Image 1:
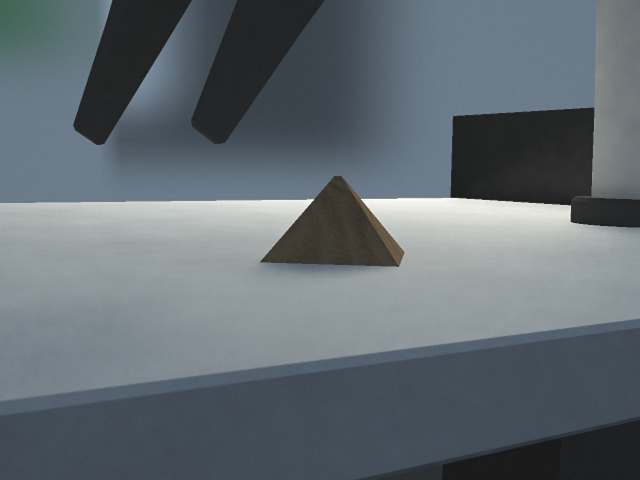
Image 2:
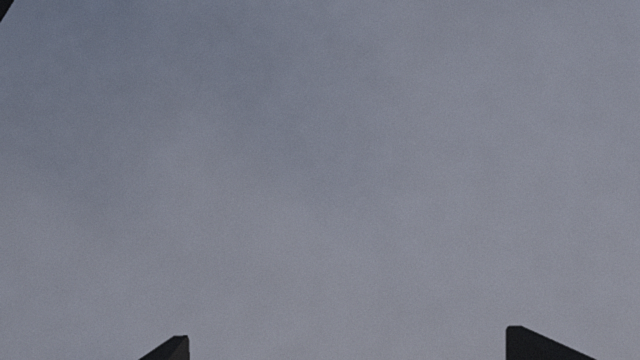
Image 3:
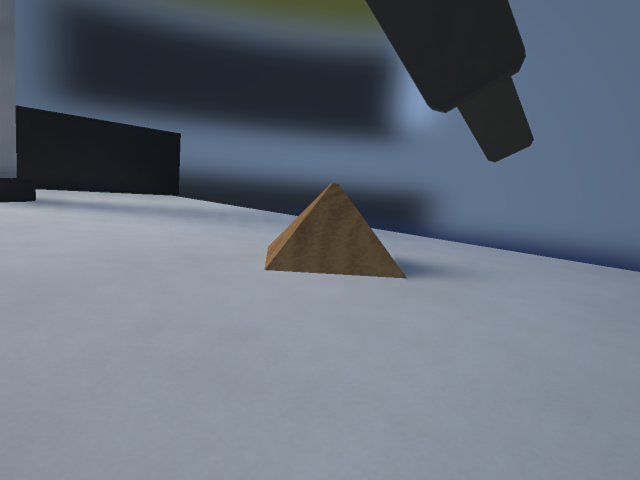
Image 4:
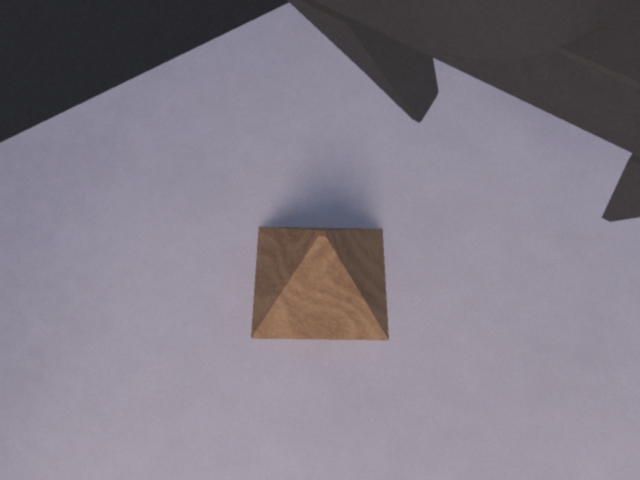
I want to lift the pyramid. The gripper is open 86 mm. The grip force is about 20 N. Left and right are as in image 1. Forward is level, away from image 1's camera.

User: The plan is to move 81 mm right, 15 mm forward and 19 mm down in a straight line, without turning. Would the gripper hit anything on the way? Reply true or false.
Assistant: false
